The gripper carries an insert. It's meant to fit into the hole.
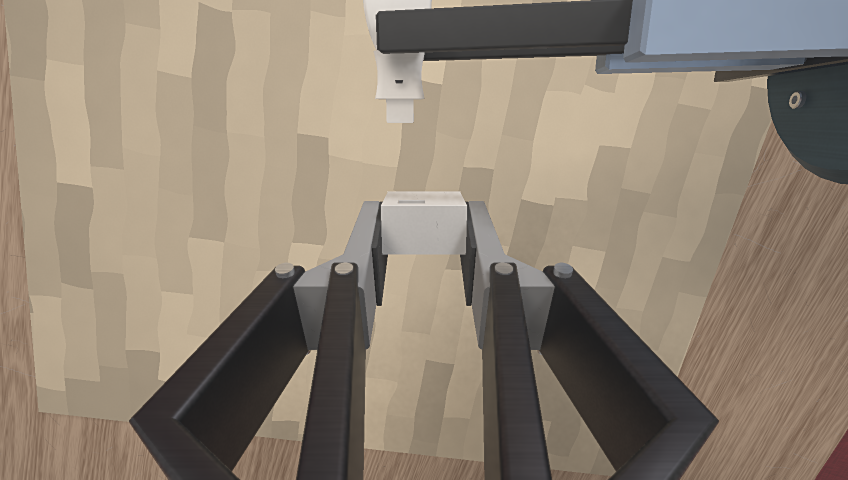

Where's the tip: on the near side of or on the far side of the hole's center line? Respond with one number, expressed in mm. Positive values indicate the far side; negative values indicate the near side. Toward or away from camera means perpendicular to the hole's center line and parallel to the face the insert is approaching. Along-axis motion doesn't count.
0.6
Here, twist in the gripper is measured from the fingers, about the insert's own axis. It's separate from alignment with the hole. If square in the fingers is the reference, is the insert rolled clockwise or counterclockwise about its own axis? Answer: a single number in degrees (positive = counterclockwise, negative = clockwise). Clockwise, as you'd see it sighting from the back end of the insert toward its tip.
9
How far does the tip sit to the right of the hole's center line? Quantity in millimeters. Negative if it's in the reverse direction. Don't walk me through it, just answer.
-3.2
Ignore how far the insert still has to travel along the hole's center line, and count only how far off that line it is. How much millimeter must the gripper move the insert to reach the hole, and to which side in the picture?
3.2 mm to the right
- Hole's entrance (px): x=411, y=201
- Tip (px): x=400, y=122
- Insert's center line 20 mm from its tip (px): x=399, y=52
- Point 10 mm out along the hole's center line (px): x=411, y=170
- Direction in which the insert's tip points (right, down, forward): [0.00, 0.95, 0.30]
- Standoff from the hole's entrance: 24.6 mm
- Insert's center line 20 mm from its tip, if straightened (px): x=399, y=52
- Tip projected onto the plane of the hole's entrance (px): x=401, y=201
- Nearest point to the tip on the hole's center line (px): x=410, y=122
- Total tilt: 1°
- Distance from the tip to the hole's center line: 3.2 mm
